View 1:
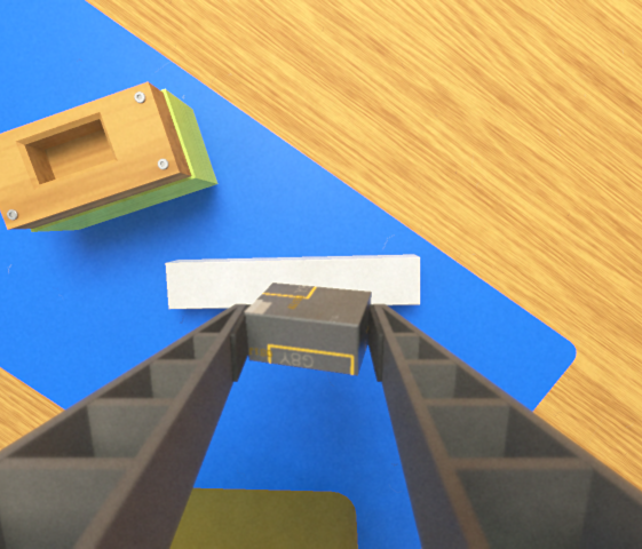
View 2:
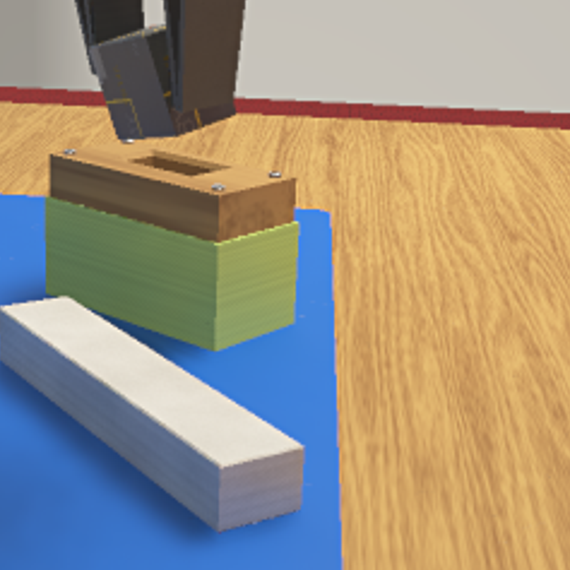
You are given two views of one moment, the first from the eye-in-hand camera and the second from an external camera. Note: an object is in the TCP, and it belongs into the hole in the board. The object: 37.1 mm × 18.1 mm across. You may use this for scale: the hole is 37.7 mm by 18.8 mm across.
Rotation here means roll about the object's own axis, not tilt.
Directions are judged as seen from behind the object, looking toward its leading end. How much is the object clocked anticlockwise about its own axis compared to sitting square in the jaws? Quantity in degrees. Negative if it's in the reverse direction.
1
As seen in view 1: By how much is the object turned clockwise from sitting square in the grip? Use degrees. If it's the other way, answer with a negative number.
-1
